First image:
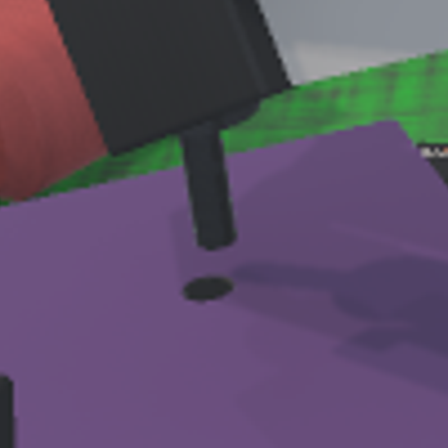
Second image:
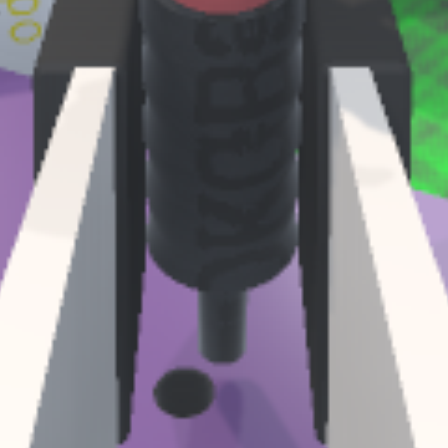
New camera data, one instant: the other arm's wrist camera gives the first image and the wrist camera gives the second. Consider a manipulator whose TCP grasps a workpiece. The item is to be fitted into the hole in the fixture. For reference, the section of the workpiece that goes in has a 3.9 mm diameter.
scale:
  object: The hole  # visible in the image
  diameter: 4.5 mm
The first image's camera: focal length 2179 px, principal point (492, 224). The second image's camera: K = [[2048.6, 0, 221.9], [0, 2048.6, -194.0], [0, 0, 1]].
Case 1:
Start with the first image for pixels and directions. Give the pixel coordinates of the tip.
(216, 241)
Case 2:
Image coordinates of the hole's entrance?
(208, 288)
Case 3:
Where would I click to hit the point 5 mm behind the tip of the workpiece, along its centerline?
(209, 192)
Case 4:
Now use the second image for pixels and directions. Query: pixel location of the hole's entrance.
(184, 392)
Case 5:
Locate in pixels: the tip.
(222, 346)
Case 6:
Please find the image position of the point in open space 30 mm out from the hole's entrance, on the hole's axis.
(169, 125)
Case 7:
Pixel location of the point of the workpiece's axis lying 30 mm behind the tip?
(222, 72)
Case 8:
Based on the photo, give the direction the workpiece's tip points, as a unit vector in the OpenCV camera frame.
[0.00, 0.81, 0.59]
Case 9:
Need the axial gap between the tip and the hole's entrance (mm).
2.9 mm
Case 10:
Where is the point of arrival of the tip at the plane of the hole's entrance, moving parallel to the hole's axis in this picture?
(223, 368)
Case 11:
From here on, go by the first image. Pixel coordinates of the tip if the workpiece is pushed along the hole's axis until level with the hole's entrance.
(221, 267)
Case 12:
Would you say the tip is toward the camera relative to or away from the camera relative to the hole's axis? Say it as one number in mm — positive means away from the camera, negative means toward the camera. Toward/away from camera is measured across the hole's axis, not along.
3.5
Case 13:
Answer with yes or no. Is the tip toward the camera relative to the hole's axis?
no
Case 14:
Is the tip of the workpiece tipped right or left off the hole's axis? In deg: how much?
left, 1 deg
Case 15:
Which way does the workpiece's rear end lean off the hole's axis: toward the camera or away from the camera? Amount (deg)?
away, 1 deg
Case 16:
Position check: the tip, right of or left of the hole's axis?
right
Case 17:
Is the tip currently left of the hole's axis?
no
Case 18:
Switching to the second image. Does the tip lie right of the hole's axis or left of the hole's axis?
right
